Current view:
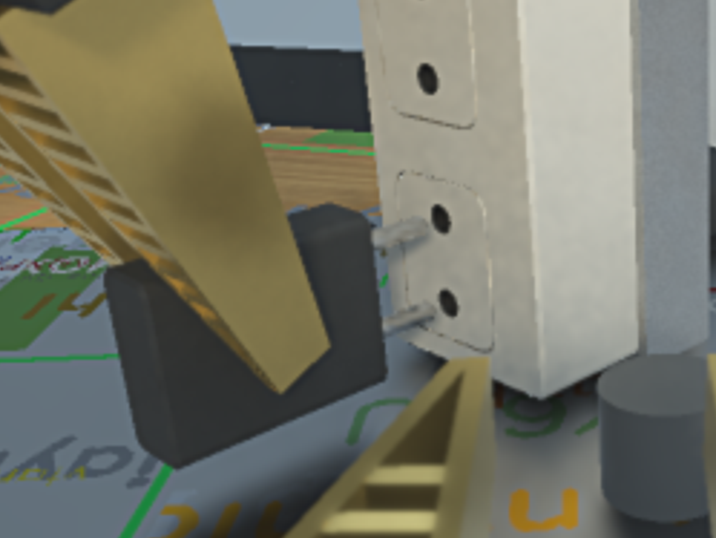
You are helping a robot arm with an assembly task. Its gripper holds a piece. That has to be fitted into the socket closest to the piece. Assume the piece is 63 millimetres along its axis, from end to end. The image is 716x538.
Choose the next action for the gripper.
It's lined up and straight, so guide it straight in.
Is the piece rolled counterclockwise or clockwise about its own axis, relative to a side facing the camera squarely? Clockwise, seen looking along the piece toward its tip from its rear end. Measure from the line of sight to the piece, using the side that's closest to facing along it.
clockwise
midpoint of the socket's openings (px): (444, 261)
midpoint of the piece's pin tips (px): (426, 267)
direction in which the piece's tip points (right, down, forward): [0.68, -0.30, 0.67]
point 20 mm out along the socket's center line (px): (367, 290)
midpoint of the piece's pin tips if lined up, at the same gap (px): (426, 268)
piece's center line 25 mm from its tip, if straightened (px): (325, 304)
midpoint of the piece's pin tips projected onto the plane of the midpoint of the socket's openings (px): (444, 261)
